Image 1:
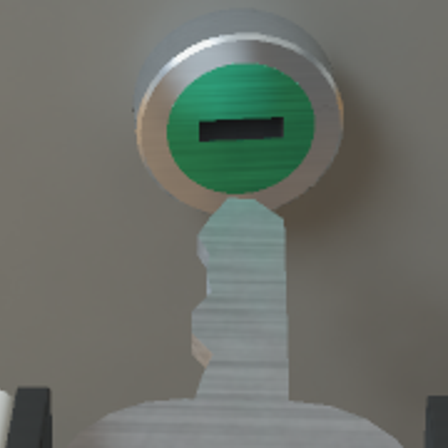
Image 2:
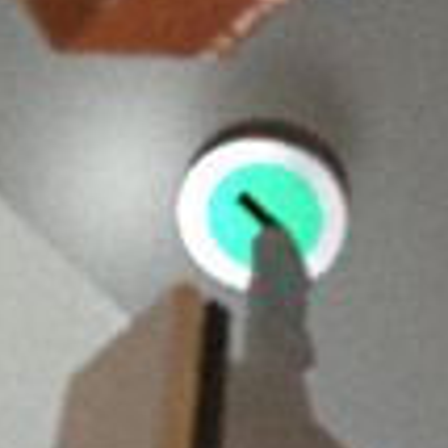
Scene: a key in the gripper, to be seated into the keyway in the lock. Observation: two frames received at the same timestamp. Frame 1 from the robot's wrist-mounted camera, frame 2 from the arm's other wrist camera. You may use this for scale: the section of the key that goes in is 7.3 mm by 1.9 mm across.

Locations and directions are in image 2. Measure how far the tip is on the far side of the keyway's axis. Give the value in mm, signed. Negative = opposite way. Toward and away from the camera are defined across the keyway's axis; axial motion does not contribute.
-2.2

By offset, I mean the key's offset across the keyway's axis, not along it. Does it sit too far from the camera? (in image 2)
No.
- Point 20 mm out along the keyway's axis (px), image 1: (269, 265)

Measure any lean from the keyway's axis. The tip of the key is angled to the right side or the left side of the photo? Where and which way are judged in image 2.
It is angled to the left side.
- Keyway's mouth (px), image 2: (262, 217)
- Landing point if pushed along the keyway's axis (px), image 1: (231, 161)

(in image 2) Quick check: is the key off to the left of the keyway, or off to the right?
It's off to the right.
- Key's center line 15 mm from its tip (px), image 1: (239, 319)
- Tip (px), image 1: (240, 208)

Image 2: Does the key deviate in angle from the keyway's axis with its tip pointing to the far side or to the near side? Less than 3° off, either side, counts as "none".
Near side

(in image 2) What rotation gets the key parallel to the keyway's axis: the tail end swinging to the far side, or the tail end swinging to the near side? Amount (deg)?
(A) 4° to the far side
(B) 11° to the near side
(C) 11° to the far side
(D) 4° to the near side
D
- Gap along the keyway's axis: 7.3 mm
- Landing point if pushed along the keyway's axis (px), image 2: (288, 203)
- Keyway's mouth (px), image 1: (241, 129)
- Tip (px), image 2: (282, 237)
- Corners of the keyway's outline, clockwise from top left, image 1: (198, 120), (283, 116), (283, 137), (198, 141)
